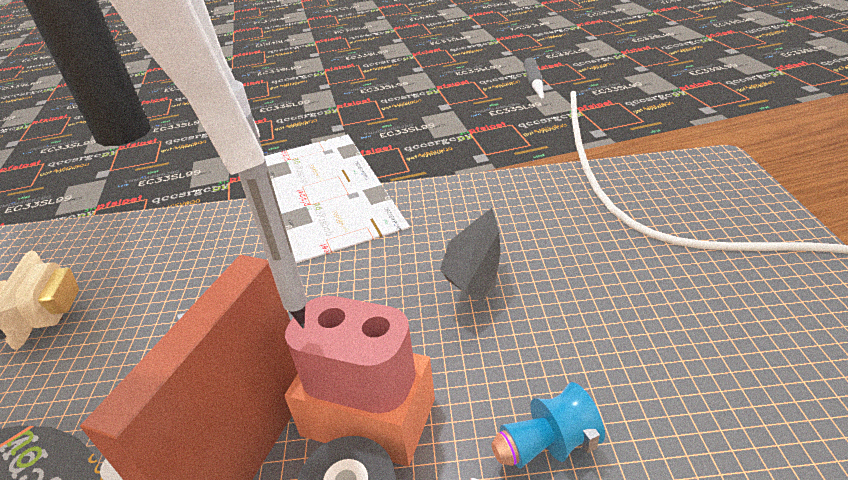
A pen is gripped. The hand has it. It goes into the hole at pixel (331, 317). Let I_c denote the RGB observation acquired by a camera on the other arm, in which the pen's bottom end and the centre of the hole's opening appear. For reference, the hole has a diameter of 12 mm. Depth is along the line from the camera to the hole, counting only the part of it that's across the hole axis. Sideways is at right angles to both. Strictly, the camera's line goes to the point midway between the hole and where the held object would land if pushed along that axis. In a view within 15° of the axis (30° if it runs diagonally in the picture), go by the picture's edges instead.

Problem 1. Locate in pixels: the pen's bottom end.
x=303, y=327

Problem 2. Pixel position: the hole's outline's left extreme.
x=317, y=322

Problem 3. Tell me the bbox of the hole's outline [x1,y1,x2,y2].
[317, 307, 345, 328]

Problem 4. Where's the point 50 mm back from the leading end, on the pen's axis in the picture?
x=272, y=231

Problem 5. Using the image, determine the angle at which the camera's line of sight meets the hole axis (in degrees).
46 degrees

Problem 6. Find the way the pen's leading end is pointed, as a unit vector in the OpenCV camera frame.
[0.08, 0.78, 0.62]

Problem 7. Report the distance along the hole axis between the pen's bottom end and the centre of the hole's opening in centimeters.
0.64 cm

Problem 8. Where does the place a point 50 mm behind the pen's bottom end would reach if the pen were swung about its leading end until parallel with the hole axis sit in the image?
x=272, y=231

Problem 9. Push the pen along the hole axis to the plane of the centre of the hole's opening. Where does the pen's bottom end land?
x=306, y=338

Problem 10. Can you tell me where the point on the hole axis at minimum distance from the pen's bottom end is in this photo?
x=328, y=307

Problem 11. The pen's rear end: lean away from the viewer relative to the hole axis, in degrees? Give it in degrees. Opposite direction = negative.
0

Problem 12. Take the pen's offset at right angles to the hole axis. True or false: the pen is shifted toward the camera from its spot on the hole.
True

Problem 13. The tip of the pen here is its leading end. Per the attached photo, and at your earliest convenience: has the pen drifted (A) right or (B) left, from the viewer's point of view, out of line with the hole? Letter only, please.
B

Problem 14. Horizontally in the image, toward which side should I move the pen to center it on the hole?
The right.
